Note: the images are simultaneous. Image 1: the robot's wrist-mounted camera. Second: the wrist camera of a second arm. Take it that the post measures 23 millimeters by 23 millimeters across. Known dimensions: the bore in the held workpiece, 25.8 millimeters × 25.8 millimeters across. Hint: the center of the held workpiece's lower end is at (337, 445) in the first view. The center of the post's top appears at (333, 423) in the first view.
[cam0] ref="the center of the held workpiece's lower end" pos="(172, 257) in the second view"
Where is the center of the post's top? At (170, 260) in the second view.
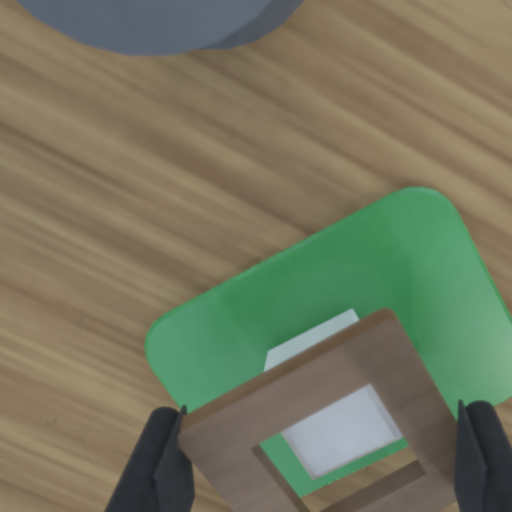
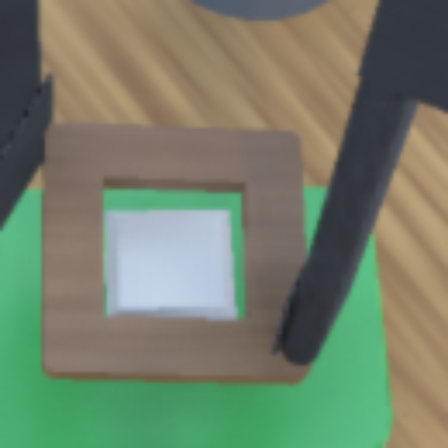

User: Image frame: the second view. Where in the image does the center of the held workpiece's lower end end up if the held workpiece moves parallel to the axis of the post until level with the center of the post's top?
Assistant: (170, 270)

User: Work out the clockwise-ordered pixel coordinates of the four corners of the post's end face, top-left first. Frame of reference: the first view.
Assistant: (270, 408), (351, 367), (394, 438), (315, 475)

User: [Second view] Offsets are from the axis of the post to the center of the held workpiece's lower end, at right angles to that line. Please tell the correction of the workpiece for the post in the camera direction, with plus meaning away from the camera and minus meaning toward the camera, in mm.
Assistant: +2.0 mm

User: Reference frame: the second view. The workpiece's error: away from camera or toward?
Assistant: Toward the camera.

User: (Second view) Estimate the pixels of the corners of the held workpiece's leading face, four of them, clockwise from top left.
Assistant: (42, 133), (294, 143), (305, 385), (40, 379)

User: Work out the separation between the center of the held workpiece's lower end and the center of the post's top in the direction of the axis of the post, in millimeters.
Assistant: 4.9 mm

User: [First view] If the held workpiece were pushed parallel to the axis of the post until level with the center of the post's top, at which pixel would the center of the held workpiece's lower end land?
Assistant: (337, 430)

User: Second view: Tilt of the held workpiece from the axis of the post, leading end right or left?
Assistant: Left

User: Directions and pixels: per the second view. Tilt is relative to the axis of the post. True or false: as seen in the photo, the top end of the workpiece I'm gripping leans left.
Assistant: False

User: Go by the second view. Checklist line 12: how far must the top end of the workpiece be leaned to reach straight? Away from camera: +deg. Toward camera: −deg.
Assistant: 6.5°

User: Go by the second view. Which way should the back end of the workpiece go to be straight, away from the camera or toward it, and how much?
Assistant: Away from the camera, 6.5 degrees.

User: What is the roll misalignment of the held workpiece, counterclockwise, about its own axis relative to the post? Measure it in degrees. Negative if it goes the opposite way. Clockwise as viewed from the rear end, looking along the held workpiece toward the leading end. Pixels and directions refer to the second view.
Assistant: -0.5

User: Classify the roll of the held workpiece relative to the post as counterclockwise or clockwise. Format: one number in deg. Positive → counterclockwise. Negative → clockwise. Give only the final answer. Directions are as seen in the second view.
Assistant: -0.5

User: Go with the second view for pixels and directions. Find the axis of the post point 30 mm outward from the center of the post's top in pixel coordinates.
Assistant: (180, 173)

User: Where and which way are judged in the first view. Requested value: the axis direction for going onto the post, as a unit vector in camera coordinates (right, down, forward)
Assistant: [-0.02, -0.31, 0.95]

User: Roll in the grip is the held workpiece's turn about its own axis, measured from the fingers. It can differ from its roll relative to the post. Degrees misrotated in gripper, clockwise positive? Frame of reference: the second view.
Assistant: -27.2°

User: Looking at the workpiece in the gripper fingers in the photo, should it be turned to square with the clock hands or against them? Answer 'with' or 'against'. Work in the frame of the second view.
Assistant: with

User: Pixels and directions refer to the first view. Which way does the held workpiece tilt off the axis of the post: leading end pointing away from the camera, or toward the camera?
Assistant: Toward

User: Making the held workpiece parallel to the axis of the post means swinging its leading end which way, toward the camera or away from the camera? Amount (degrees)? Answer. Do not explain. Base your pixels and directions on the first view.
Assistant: Away, 4.0°

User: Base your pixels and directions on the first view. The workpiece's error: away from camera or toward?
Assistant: Away from the camera.

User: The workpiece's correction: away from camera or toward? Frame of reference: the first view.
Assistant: Toward the camera.
